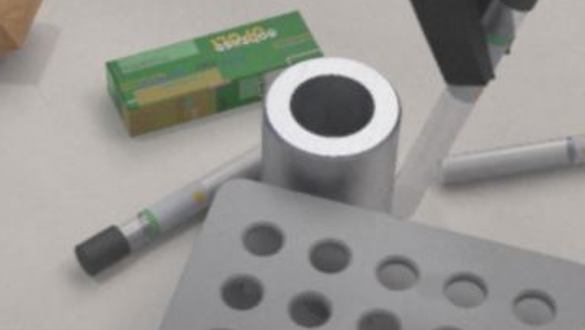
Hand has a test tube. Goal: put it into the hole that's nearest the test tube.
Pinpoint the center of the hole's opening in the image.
[397, 273]

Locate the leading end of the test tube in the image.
[397, 208]

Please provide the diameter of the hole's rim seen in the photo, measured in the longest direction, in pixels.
40

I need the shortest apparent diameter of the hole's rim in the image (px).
32

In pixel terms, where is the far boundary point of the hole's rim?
[399, 257]

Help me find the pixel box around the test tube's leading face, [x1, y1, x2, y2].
[383, 198, 410, 219]

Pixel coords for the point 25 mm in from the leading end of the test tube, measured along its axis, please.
[435, 139]

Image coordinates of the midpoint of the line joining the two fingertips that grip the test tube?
[482, 66]

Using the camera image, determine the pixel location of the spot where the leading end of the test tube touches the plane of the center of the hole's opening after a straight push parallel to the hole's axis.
[390, 273]

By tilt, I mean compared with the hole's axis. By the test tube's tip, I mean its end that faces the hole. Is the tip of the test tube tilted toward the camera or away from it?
toward

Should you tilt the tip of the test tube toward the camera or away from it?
away

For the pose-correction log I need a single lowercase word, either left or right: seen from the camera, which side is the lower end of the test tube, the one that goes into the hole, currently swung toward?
left

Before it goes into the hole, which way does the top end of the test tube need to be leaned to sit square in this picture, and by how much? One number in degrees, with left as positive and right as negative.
17.6°

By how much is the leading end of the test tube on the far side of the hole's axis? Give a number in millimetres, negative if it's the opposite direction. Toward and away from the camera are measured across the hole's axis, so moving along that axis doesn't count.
-0.4

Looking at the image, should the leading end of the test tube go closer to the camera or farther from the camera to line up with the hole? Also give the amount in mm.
0.4 mm farther

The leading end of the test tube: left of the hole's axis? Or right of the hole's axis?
left

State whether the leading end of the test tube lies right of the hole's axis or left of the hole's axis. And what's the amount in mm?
1.9 mm left
